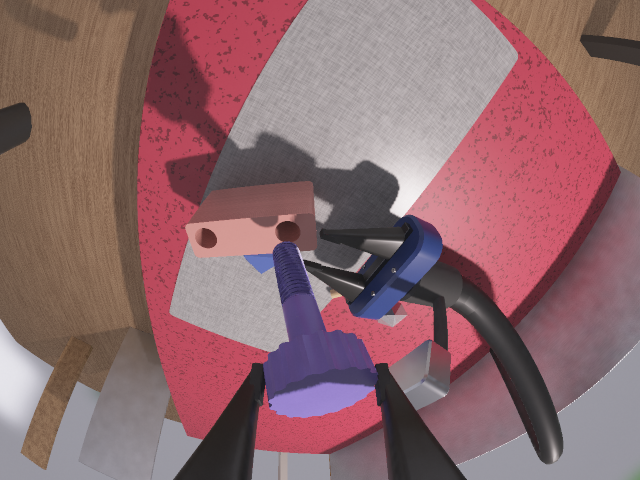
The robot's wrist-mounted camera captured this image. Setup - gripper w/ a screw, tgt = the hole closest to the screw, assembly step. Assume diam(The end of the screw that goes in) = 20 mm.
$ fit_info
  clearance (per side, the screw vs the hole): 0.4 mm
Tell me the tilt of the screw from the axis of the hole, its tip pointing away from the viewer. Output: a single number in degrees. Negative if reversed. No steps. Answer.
+3
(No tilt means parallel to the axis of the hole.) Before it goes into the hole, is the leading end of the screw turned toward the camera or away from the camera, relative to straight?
away
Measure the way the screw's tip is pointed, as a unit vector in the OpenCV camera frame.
[-0.24, -0.51, 0.82]
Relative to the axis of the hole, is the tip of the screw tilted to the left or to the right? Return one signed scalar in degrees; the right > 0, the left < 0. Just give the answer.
-11
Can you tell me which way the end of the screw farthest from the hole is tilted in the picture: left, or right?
Right
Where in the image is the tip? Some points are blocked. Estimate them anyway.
[285, 252]
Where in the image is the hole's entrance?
[287, 232]
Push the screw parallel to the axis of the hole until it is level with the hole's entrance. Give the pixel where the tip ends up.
[287, 232]
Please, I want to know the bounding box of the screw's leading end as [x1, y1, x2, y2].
[273, 241, 298, 262]
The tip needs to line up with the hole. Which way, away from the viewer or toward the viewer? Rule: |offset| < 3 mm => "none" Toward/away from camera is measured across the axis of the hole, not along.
none
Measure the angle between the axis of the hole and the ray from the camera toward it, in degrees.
32°
